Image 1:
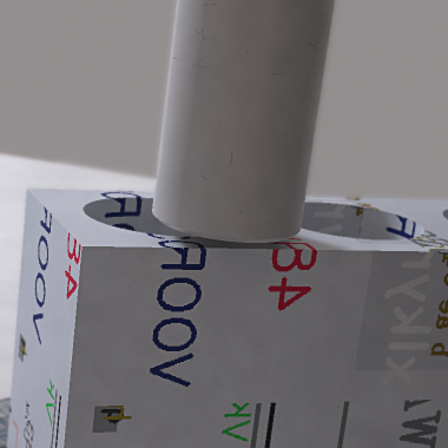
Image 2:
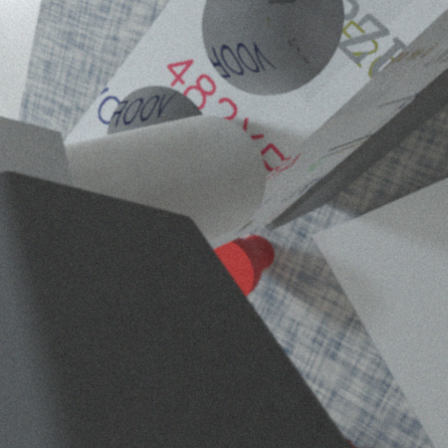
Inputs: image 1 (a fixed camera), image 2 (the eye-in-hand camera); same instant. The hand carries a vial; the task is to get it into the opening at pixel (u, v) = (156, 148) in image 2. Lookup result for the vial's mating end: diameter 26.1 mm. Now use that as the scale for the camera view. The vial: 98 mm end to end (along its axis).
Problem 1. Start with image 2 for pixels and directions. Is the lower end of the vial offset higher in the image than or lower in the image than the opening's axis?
lower
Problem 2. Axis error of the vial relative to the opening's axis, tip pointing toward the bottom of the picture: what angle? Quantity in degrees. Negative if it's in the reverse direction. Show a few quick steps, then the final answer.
Tip at (209, 174)
20 mm back along its center line: (158, 190)
If it were straight, that would be at (157, 191)
The difference has a component of 0.4 px toward the top of the picture
At about 5.0 px/mm, that's 0.4 / 5.0 = 0.1 mm
Its back end leans asin(0.1 / 20) = 0° that way
Answer: 0
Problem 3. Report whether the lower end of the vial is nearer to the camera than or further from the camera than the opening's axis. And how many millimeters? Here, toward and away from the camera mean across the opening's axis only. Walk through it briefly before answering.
Image 2: tip at (209, 174), opening at (156, 148)
Image 1: tip at (225, 225), opening at (161, 215)
Let g be the gap along the axis, d the offset away from image 2's camera, and s the offset downward in image 2
s ≈ 9.1 mm
In image 2 it looks -9.5 mm out along the axis: 0.57 g + 0.82 d - 0.04 s = -9.5
In image 1 it looks -0.4 mm out along the axis: 0.97 g + 0.03 d - 0.22 s = -0.4
Solving: g = 2.0 mm, d = -12.6 mm
Answer: 12.6 mm nearer
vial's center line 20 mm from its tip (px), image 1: (240, 112)
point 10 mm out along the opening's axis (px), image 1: (167, 162)
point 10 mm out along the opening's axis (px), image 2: (131, 154)
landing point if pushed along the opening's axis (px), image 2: (214, 172)
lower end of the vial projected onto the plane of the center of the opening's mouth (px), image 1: (223, 236)
